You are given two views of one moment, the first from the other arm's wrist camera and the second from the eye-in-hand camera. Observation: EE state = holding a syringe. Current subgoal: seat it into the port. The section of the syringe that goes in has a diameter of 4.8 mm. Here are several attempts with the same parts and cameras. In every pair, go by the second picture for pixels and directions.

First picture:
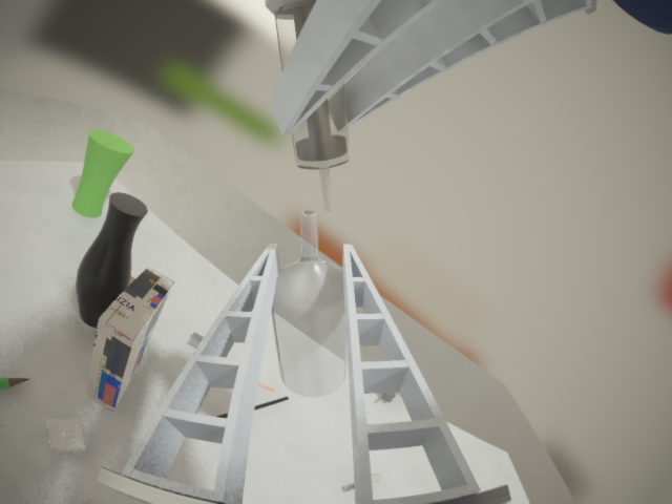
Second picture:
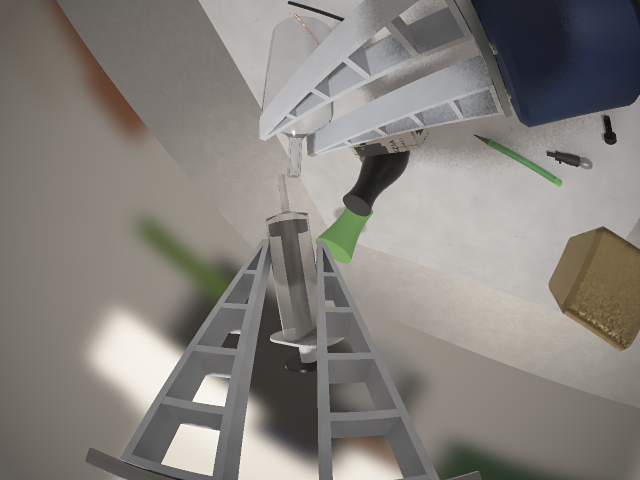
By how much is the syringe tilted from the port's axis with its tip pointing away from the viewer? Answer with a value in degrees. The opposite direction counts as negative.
+1

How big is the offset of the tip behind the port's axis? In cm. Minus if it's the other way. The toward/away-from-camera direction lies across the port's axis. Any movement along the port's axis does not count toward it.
-0.58

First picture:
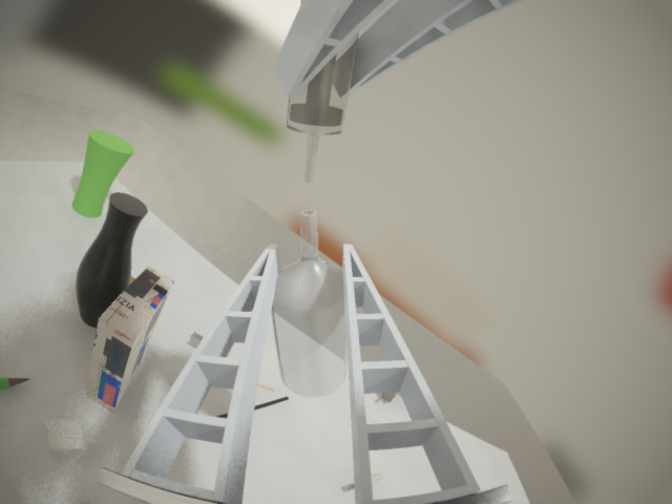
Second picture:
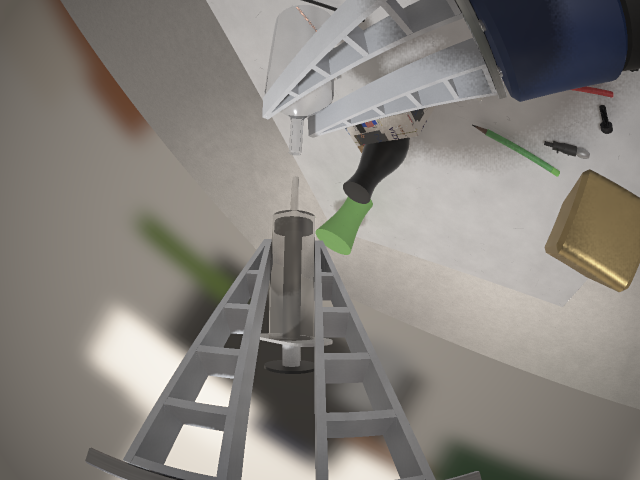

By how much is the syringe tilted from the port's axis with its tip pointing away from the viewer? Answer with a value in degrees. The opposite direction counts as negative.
+10

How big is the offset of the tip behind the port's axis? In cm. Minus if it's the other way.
-0.14

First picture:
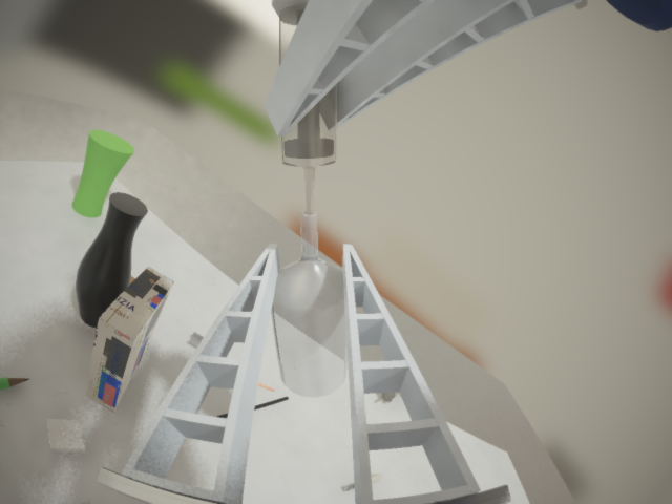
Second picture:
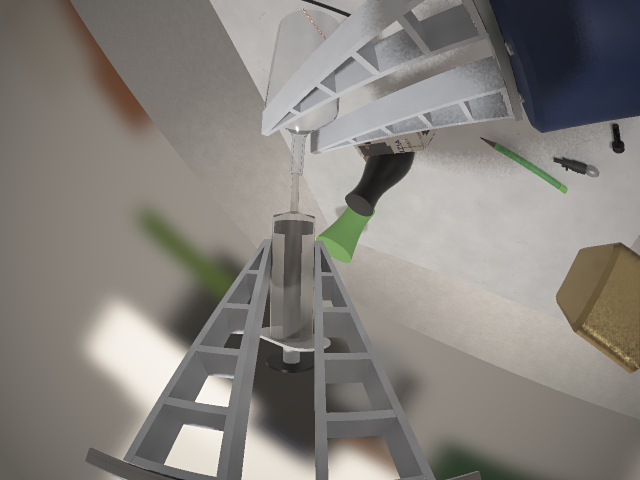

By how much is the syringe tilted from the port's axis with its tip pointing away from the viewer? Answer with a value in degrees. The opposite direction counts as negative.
+1

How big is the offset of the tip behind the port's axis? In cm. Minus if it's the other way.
-0.13
